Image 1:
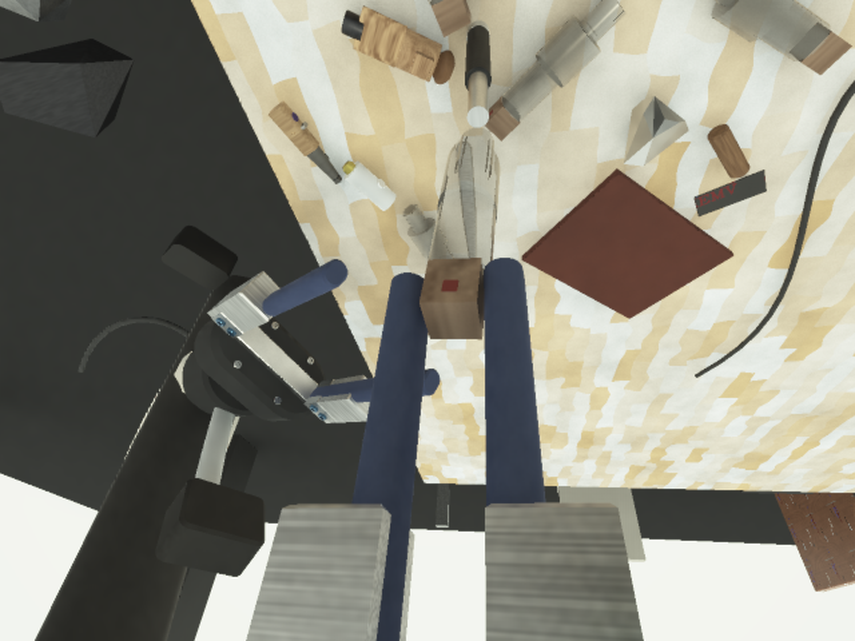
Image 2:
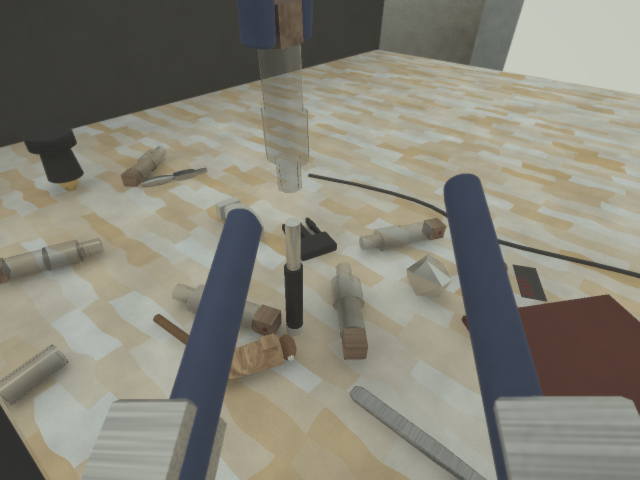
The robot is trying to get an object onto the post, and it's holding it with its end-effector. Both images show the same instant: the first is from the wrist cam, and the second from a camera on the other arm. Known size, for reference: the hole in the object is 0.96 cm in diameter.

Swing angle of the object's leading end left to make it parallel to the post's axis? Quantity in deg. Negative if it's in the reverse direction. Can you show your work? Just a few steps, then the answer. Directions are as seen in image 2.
Leading end at [290, 186]
50 mm back along its center line: [282, 93]
If it were straight, that would be at [287, 90]
The difference has a component of 5.0 px left
At about 2.2 px/mm, that's 5.0 / 2.2 = 2.3 mm
Its rear end leans asin(2.3 / 50) = 3° that way, so its leading end points right
Final answer: +3
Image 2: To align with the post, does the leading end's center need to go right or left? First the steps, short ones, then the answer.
Leading end at [290, 186], post at [292, 222]
Gap along the axis ≈ 22.9 mm
Pushed straight on, it lands at [290, 221]
Its miss has a component of 1.6 px left
Scale that way ≈ 1.73 px/mm
Offset = 1.6 / 1.73 = 0.9 mm
Final answer: Right
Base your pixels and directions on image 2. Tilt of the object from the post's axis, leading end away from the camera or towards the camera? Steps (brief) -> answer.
If it were straight, the object would be seen about 61° from end-on
It's seen about 58° from end-on
Its rear end leans 61 - 58 = 3° towards the camera, so its leading end points away from the camera
Final answer: Away
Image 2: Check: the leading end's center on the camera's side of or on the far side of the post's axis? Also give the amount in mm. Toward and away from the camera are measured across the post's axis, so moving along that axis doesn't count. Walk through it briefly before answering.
Image 2: leading end at [290, 186], post at [292, 222]
Image 1: leading end at [476, 143], post at [477, 117]
Let g be the gap along the axis, d the offset away from image 2's camera, and s the offset to the right in image 2
s ≈ -0.9 mm
In image 2 it looks 19.1 mm out along the axis: 0.82 g + 0.57 d = 19.1
In image 1 it looks 9.0 mm out along the axis: 0.43 g - 0.66 d + 0.62 s = 9.0
Solving: g = 23.0 mm, d = 0.5 mm
Final answer: Far side, 0.5 mm
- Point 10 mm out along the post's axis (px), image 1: [477, 129]
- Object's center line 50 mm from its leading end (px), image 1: [464, 230]
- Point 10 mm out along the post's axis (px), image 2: [292, 207]
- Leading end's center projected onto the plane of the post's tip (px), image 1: [477, 114]
